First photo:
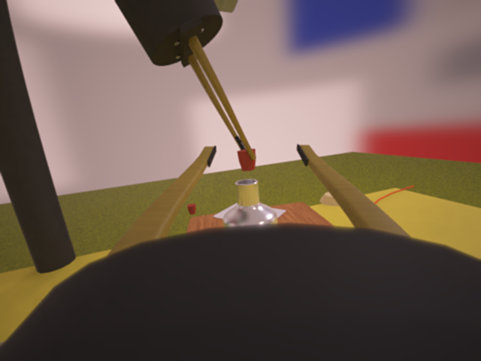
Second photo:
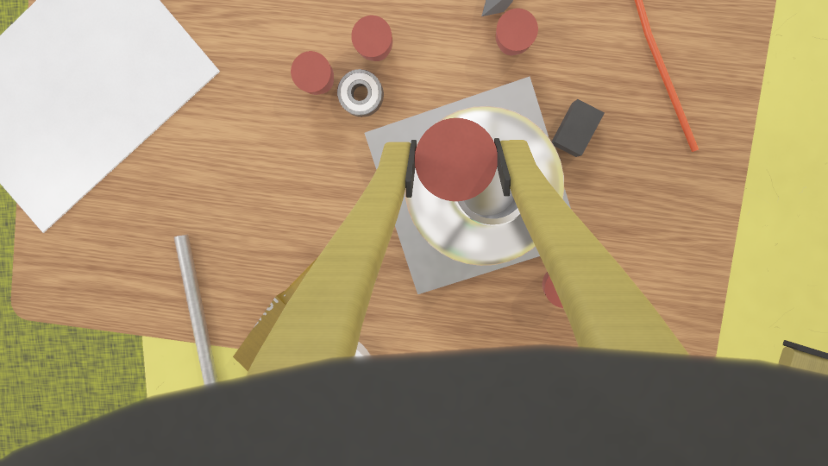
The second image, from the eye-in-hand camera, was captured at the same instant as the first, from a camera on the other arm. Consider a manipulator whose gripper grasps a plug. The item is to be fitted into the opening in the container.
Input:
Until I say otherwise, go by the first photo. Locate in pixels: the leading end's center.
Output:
(248, 169)

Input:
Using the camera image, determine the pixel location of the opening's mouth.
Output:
(246, 181)

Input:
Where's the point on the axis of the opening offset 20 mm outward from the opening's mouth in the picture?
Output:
(244, 164)

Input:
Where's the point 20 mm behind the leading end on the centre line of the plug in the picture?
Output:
(246, 152)

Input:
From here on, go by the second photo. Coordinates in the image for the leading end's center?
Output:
(454, 161)

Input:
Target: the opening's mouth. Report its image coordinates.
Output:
(493, 185)

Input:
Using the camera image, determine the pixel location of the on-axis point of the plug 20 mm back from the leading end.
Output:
(455, 160)

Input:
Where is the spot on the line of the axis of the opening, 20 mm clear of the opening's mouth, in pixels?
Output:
(499, 185)

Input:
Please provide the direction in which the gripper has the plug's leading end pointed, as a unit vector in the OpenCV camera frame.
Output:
[0.06, -0.11, 0.99]

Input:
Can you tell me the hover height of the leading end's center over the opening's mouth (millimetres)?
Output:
10.8 mm

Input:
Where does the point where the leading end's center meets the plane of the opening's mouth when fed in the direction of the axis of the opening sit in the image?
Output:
(453, 163)

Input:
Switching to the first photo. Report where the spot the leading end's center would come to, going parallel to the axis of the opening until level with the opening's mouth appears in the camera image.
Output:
(249, 178)

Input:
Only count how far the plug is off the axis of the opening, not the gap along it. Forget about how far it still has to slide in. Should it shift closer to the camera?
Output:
Yes

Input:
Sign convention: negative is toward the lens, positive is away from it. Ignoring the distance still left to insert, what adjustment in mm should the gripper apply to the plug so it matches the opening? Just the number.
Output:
-13.9

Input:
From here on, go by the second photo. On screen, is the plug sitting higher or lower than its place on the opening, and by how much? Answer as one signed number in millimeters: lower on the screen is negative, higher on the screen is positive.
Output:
+7.1 mm

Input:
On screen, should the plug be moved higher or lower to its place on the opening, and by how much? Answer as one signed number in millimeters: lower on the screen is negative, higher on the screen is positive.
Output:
-7.1 mm
